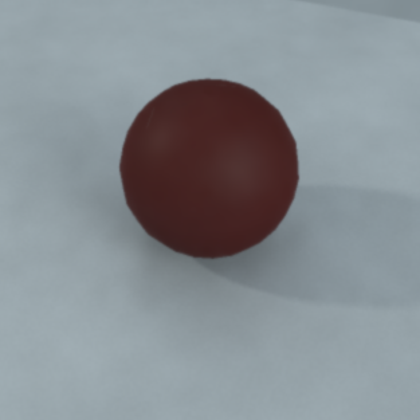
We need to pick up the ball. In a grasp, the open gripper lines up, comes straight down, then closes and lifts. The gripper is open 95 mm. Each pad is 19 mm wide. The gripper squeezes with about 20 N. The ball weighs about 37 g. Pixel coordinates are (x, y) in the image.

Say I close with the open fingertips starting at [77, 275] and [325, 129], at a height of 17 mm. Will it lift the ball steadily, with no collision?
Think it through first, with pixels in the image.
Way in: clear.
The fingers overlap it by 32 mm from their tips.
Width at the pads: 48 mm
Once gripped, the pads press on it head-on.
Weight: about 37 g
Center of mass: [209, 168], 3 mm horizontally from the middle of where it's gripped
The pads can hold that.
Answer: Yes
